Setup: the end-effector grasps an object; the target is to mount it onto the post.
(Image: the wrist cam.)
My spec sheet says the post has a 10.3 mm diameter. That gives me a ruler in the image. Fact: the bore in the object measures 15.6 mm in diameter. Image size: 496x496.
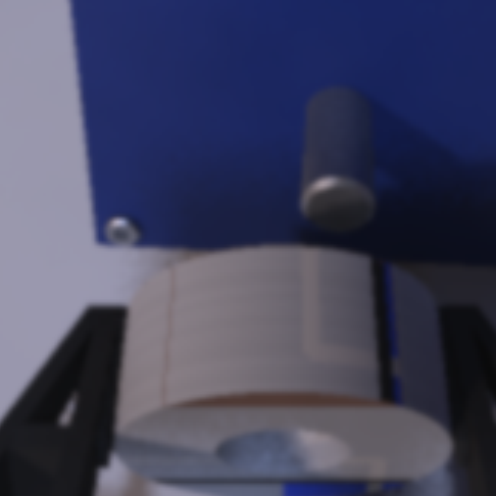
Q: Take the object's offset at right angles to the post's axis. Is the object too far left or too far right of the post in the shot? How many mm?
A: Left, 6.8 mm

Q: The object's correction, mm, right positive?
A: 6.8 mm

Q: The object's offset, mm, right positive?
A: -6.8 mm

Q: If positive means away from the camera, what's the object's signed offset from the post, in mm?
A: +3.3 mm

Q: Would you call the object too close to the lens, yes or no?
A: No

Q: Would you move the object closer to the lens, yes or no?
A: Yes

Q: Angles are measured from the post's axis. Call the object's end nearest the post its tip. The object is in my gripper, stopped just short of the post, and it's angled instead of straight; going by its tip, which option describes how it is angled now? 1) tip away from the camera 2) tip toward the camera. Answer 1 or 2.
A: 2

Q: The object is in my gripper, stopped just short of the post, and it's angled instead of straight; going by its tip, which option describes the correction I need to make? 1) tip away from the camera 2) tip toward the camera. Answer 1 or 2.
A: 1

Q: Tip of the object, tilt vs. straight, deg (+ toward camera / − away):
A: 16°

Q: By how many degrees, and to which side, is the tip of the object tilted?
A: 4° to the left

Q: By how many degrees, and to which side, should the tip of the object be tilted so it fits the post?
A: 4° to the right

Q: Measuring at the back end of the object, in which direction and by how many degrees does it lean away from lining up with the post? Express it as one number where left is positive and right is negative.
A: -4°
